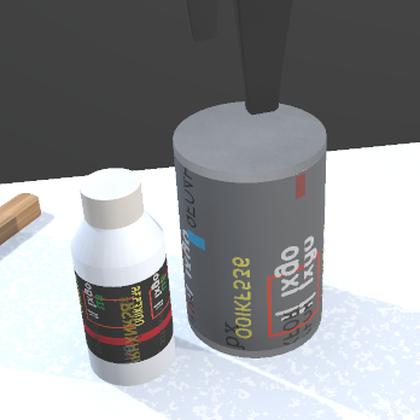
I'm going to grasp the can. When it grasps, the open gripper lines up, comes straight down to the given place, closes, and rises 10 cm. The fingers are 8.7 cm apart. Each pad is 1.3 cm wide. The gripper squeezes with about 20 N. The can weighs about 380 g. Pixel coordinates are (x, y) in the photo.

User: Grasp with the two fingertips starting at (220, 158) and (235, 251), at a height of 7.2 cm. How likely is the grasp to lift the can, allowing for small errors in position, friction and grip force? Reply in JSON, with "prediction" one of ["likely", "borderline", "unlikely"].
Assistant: {"prediction": "likely"}
